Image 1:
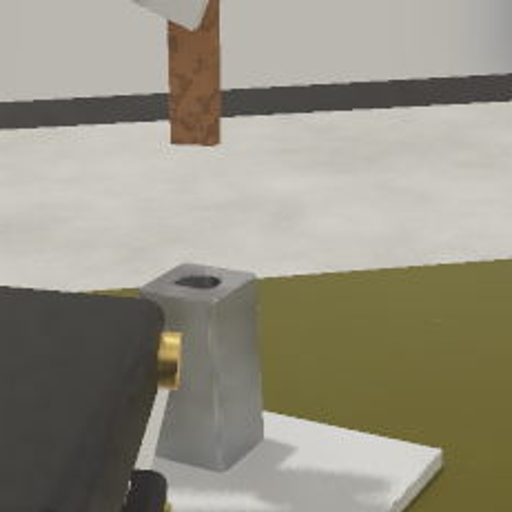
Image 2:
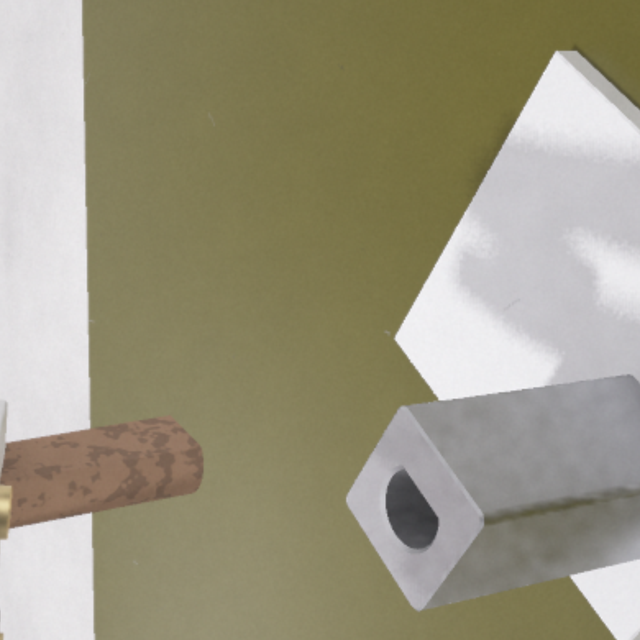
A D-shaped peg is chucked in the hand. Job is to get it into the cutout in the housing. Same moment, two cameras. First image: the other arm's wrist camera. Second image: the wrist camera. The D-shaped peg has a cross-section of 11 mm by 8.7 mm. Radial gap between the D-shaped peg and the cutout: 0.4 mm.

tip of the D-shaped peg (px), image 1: (195, 142)
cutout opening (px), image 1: (197, 281)
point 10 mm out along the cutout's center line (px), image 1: (193, 241)
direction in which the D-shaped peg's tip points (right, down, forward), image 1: [-0.01, 0.87, 0.49]
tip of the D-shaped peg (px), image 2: (183, 451)
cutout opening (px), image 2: (408, 509)
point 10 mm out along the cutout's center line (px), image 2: (352, 520)
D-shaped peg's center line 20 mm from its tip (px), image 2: (39, 477)
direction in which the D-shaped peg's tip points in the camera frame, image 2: [0.91, -0.15, 0.38]
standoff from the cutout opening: 36.4 mm
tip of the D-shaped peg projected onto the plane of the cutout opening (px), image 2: (403, 419)
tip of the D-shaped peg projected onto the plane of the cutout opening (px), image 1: (207, 299)
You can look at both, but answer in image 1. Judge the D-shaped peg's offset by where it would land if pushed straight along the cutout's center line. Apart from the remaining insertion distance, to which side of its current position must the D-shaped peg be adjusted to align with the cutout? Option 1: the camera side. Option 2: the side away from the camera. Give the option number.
2
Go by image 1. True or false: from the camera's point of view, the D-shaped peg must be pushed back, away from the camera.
True
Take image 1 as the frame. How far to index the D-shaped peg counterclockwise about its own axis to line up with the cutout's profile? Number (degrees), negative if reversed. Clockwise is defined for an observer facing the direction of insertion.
-21
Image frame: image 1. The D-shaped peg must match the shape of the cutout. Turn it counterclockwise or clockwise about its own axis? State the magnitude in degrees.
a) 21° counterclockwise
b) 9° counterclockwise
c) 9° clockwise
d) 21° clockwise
d
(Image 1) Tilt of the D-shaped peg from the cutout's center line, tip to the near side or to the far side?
near side
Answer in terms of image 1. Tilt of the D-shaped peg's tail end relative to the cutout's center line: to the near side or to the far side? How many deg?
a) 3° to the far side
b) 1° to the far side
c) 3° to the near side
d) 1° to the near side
a
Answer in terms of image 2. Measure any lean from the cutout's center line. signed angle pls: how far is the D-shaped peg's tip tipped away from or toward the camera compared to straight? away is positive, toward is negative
-4°
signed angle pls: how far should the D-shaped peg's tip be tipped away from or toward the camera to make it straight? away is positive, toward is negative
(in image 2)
+4°
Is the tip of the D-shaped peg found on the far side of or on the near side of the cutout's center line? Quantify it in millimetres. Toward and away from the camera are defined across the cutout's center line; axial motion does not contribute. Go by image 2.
near side, 2.6 mm
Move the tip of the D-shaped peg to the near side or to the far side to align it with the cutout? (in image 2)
far side
